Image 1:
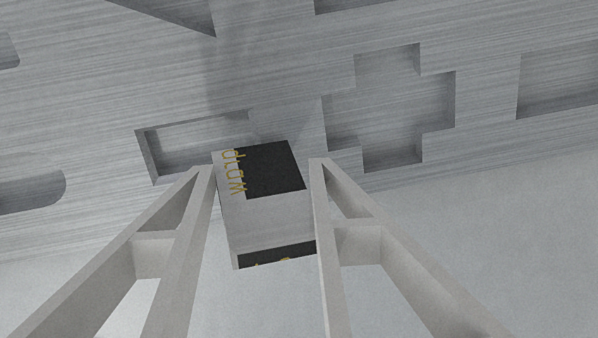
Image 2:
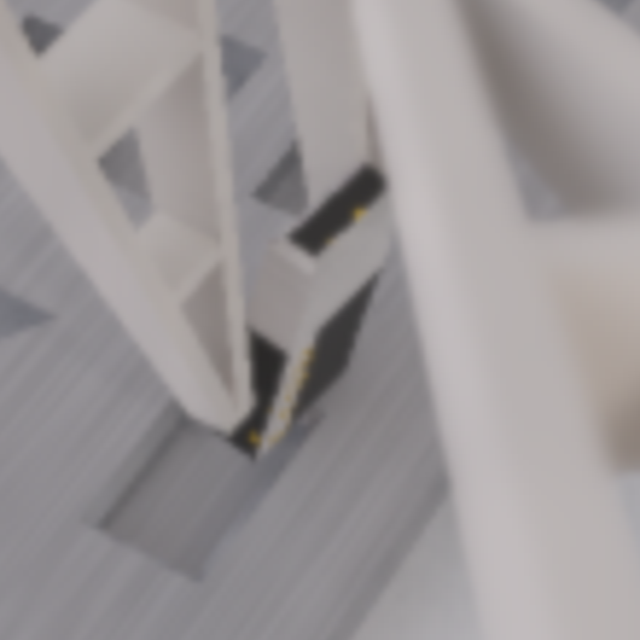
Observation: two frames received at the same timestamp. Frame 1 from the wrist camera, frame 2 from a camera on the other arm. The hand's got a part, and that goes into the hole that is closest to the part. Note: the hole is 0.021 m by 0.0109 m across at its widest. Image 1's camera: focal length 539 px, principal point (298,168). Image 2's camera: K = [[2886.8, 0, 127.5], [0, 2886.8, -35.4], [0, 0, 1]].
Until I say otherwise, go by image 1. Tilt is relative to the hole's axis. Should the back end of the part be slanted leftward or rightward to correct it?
It should be slanted leftward.
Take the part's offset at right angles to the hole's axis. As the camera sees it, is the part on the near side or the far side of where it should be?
the far side
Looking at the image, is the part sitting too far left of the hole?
No
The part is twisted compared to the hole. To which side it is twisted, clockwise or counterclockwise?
Clockwise
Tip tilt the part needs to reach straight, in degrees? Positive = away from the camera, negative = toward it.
+6°
